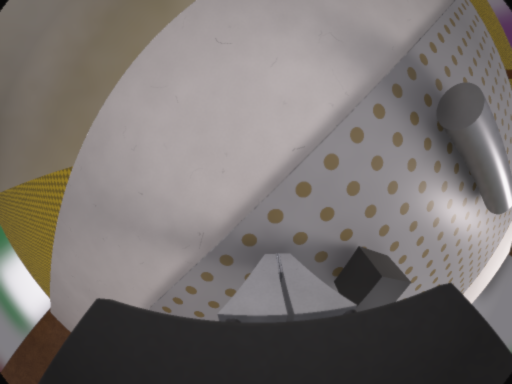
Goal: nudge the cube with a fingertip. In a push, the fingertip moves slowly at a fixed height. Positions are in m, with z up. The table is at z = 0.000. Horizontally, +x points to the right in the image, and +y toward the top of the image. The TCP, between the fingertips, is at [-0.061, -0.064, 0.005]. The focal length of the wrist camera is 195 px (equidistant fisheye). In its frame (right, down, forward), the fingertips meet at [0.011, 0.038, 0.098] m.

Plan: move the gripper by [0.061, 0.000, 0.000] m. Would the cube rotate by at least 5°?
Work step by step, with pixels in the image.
The push goes from [276, 263] to [375, 255].
In the image, it goes mostly right.
The center of mass is at [371, 283]. Projected to the push's height, it's at [365, 273].
The push's line passes above the center of mass.
Pushing right, above the center of mass, turns it clockwise.
Answer: Yes
